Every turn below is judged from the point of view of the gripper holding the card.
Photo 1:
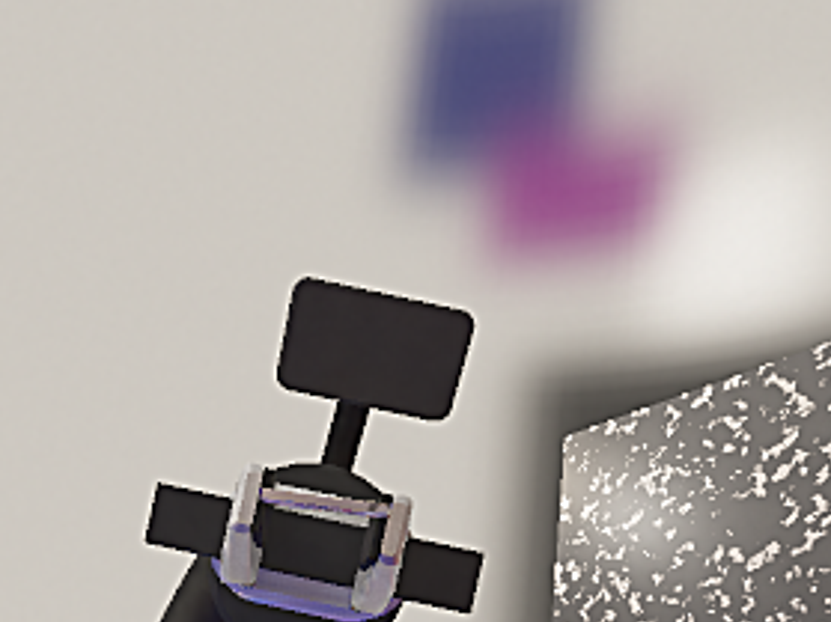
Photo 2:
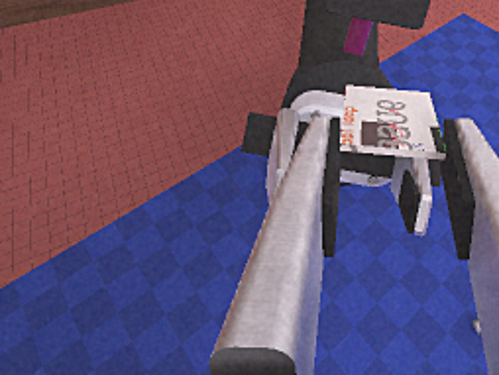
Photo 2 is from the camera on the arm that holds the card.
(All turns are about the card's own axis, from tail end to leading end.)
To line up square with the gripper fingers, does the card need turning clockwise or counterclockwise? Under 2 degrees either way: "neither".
Counterclockwise
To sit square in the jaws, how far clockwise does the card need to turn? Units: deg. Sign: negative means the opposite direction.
-5
